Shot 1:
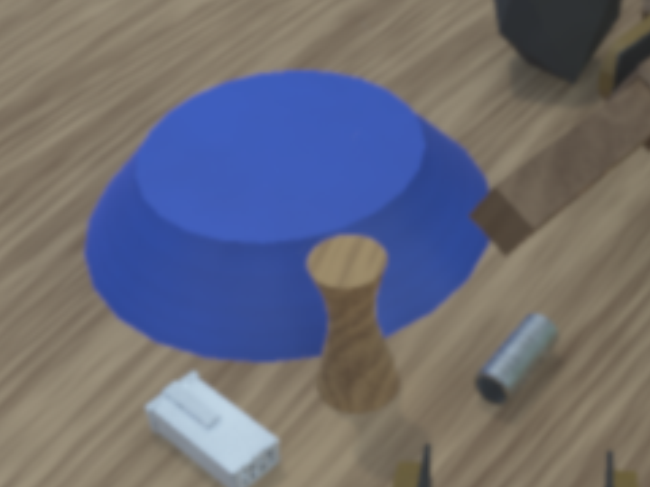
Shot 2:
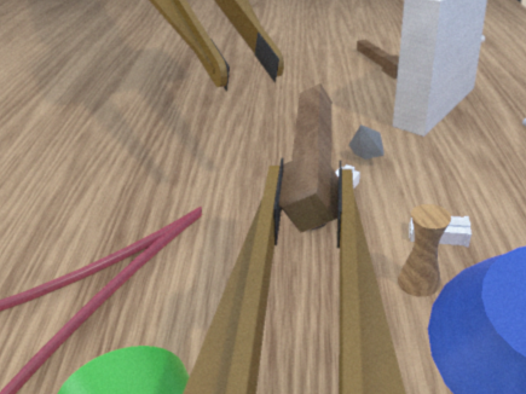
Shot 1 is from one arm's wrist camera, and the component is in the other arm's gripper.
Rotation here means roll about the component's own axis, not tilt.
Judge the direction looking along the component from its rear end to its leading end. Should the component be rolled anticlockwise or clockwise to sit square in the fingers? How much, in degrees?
31 degrees clockwise
